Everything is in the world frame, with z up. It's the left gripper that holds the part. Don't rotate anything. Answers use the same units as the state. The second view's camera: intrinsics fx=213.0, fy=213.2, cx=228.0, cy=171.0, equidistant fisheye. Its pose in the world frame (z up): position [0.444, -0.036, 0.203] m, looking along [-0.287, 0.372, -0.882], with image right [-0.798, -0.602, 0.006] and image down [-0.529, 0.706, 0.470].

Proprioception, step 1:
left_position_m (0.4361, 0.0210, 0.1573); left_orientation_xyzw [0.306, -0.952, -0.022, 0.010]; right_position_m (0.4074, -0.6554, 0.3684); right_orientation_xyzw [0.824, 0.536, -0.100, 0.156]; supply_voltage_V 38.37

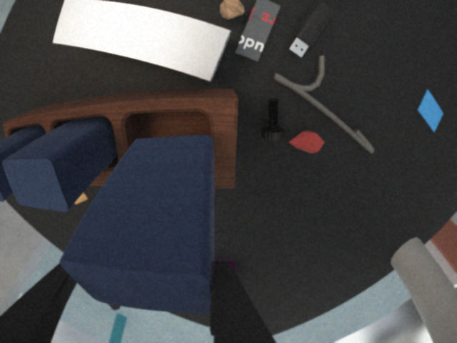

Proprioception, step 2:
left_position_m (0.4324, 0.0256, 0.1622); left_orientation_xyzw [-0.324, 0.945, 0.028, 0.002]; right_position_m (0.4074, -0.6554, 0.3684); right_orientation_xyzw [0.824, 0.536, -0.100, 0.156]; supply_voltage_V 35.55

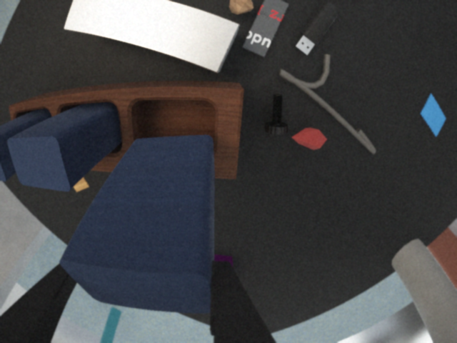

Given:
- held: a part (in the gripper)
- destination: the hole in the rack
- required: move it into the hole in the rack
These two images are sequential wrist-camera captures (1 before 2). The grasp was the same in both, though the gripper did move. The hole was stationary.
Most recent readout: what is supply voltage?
35.55 V
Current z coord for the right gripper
0.3684
